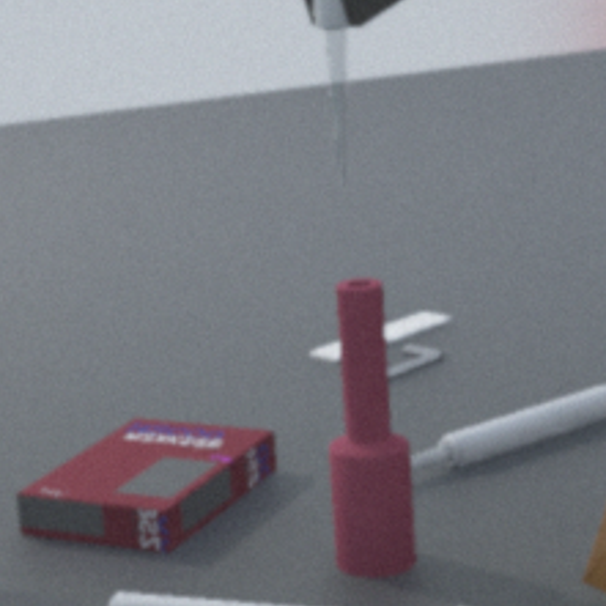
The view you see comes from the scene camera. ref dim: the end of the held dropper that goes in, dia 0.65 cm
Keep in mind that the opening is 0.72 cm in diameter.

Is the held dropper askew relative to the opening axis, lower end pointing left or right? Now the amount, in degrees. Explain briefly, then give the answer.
Lower end at [342, 185]
50 mm back along its center line: [335, 13]
If it were straight, that would be at [331, 12]
The difference has a component of 3.6 px right
At about 3.56 px/mm, that's 3.6 / 3.56 = 1.0 mm
Its rear end leans asin(1.0 / 50) = 1° that way, so its lower end points left
Answer: 1° left
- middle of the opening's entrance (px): [359, 283]
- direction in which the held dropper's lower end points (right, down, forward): [0.06, 0.96, 0.28]
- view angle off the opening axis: 75°
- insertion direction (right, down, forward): [0.08, 0.97, 0.24]
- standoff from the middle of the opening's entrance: 31.4 mm
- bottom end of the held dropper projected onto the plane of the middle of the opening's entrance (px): [349, 290]
